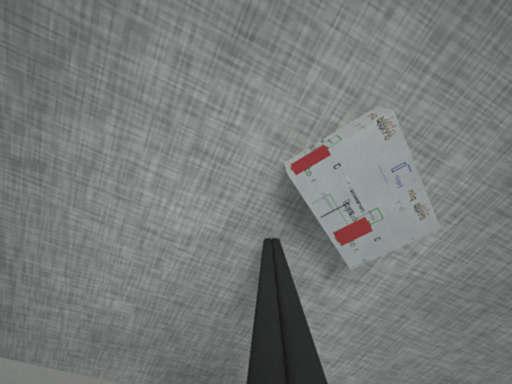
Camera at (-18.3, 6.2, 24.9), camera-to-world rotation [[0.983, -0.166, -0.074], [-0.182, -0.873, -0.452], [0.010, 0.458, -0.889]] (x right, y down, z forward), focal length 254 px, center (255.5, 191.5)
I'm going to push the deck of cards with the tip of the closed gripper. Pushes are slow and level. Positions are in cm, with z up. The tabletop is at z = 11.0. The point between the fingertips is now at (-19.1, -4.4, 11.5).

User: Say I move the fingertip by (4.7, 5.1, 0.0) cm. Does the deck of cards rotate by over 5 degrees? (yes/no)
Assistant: yes

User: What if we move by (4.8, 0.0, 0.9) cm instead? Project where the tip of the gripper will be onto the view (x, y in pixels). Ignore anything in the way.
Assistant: (349, 239)

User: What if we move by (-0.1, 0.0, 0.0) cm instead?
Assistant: (270, 241)
